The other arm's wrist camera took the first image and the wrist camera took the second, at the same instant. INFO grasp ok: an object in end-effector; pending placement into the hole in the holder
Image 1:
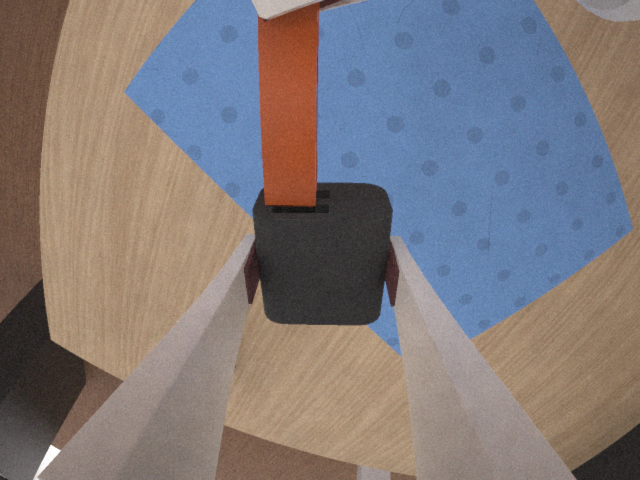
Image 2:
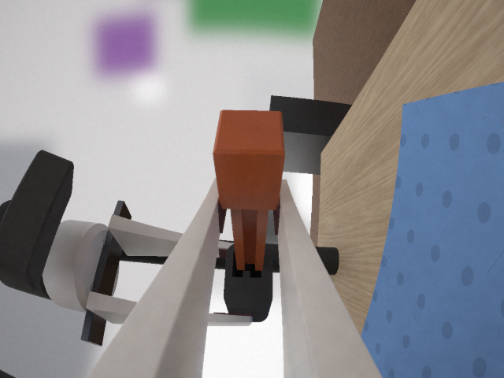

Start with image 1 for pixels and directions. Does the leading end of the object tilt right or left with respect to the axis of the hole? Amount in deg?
1 degree left
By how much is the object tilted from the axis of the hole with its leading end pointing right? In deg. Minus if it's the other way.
-1
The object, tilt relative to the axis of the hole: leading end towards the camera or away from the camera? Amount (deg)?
0 degrees
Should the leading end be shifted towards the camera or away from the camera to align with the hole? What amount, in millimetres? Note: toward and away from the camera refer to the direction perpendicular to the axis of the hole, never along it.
2.1 mm towards
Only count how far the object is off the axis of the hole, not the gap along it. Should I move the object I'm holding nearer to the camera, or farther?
I should move it nearer.
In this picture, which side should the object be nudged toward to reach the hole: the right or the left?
It should be nudged toward the right.
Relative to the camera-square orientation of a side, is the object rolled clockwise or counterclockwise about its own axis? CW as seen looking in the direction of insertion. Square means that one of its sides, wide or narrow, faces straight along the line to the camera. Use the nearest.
clockwise
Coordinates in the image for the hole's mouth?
(302, 200)
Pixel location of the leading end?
(292, 197)
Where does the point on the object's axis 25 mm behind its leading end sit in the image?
(290, 119)
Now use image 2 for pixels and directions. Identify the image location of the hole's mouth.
(247, 264)
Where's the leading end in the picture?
(250, 259)
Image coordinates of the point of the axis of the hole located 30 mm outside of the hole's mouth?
(246, 241)
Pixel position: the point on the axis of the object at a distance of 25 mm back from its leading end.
(250, 240)
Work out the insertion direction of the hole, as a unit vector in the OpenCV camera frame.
[-0.02, 0.60, 0.80]
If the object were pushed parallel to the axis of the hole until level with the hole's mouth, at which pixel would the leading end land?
(250, 259)
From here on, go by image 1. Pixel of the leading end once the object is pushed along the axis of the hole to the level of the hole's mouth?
(292, 197)
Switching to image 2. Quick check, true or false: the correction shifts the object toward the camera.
True
